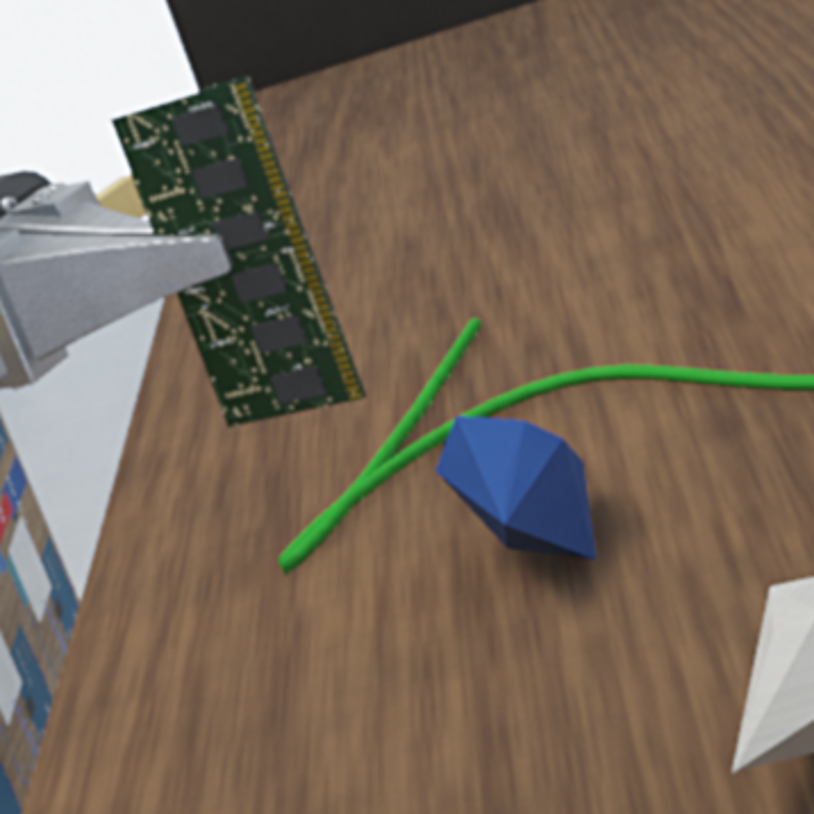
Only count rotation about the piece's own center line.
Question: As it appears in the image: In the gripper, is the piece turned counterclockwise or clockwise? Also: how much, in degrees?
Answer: clockwise, 6°
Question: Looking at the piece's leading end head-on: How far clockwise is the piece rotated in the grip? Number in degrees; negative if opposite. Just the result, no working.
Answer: 6
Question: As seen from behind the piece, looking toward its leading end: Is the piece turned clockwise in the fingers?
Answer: no
